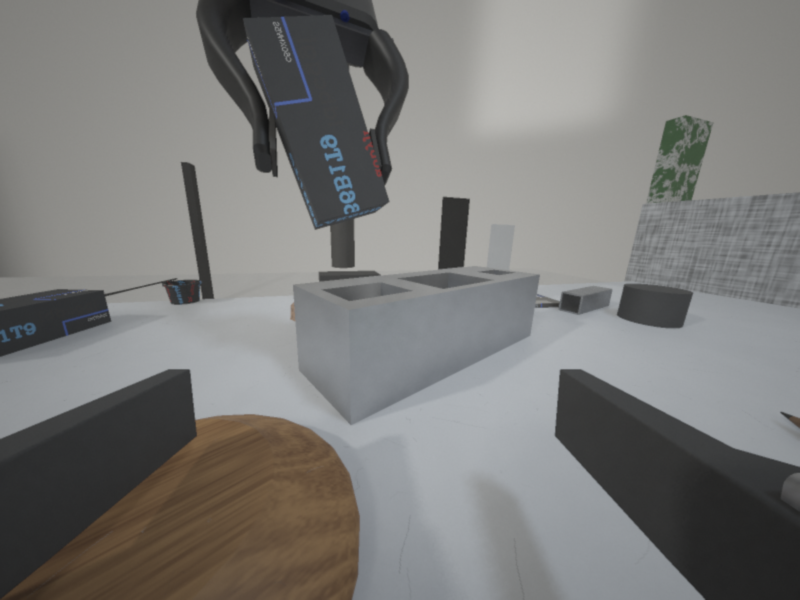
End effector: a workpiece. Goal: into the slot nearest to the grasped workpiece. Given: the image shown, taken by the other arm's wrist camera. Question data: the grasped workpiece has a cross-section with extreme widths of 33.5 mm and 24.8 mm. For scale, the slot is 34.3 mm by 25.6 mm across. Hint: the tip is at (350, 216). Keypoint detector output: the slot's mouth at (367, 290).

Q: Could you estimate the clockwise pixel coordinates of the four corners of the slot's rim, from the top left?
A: (320, 289), (380, 282), (413, 290), (349, 301)

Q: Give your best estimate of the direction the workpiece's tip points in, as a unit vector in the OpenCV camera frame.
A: [0.30, 0.93, 0.22]

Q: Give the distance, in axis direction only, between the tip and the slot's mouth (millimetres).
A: 33

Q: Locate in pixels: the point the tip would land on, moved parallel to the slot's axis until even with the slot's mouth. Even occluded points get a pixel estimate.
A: (351, 284)

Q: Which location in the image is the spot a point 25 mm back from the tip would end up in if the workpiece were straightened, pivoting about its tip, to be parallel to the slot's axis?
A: (349, 159)

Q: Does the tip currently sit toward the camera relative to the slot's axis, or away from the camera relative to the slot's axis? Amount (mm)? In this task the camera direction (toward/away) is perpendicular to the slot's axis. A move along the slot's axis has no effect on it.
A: 15 mm away

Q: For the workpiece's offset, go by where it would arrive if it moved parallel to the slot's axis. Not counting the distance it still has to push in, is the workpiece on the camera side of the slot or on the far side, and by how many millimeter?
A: On the far side, 15 mm.

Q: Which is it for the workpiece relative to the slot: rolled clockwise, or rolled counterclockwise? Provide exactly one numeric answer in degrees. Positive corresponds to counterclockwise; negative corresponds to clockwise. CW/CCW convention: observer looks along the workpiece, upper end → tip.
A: -18

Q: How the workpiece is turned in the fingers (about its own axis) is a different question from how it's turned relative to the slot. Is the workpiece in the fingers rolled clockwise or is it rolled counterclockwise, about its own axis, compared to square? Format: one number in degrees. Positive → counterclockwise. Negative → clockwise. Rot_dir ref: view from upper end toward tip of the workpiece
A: -2

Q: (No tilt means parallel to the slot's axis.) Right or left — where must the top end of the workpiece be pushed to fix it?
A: It must be pushed to the right.

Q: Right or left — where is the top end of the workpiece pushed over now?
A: It is pushed over to the left.

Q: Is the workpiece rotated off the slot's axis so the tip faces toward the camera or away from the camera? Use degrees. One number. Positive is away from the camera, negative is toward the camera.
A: -4
